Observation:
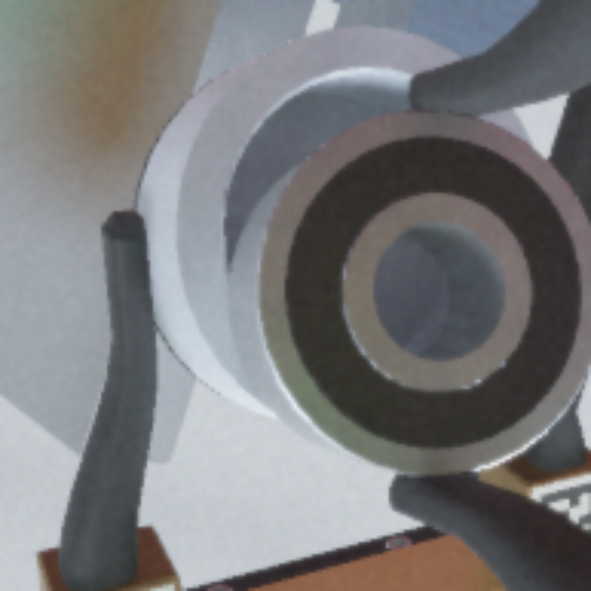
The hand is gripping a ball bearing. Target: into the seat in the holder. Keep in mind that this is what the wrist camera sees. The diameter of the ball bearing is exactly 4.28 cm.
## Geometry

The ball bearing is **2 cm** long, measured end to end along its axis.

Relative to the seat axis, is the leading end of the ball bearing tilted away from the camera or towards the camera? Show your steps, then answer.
Leading end at (392, 298)
10 mm back along its center line: (415, 295)
If it were straight, that would be at (427, 300)
The difference has a component of 11.3 px towards the camera
At about 7.16 px/mm, that's 11.3 / 7.16 = 1.6 mm
Its back end leans asin(1.6 / 10) = 9° that way, so its leading end points away from the camera
Final answer: away
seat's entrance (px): (381, 233)
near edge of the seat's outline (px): (225, 230)
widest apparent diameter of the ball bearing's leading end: 323 px
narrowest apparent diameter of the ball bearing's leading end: 309 px
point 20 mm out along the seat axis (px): (453, 229)
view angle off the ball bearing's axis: 17 deg
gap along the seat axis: 3.9 mm
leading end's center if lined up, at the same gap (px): (394, 232)
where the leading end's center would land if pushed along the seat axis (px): (379, 298)
